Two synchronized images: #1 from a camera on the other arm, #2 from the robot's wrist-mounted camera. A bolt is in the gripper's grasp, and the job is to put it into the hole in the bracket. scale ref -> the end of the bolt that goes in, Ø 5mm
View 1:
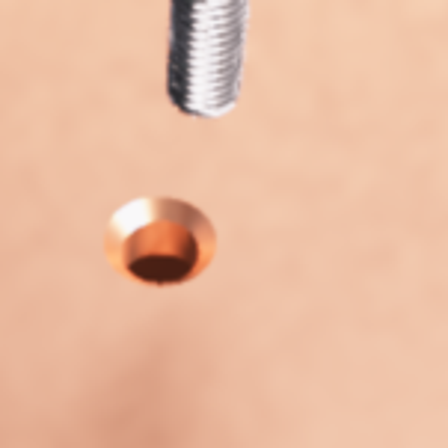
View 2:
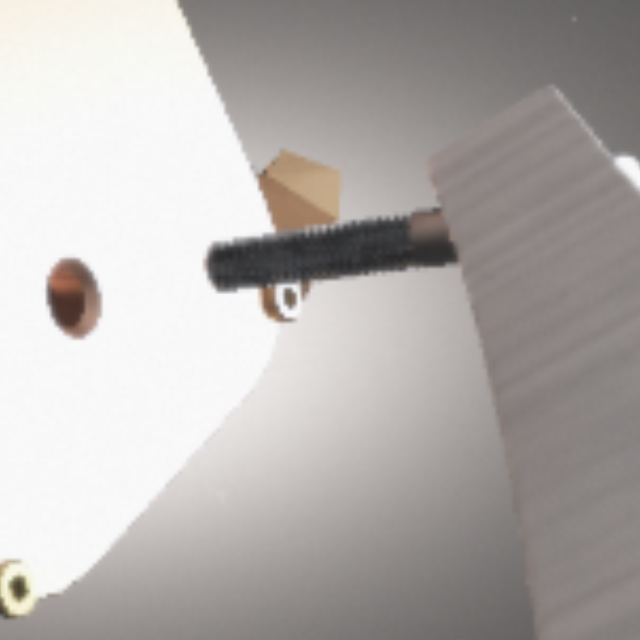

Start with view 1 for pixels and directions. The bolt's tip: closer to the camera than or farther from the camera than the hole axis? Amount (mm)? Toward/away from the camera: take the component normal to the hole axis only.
0.4 mm closer
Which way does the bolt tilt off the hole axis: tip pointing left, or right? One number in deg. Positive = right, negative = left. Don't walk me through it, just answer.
-1.1
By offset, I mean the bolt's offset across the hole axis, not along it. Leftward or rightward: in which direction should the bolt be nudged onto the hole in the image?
Leftward
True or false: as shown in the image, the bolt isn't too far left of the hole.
True
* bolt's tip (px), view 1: [202, 90]
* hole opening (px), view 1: [160, 241]
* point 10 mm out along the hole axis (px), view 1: [162, 145]
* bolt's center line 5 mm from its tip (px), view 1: [207, 36]
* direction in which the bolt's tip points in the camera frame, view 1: [0.04, 0.40, 0.91]
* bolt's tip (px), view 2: [218, 267]
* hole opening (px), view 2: [74, 297]
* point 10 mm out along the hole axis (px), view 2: [154, 284]
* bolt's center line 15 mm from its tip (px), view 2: [363, 247]
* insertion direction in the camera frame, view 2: [-0.68, 0.16, 0.72]
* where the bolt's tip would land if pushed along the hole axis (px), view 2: [90, 289]
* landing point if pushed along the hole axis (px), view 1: [195, 246]
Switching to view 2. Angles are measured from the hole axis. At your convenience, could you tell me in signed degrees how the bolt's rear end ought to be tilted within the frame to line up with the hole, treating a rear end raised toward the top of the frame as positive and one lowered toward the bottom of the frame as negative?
+1.8°
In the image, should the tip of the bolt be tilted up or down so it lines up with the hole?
down
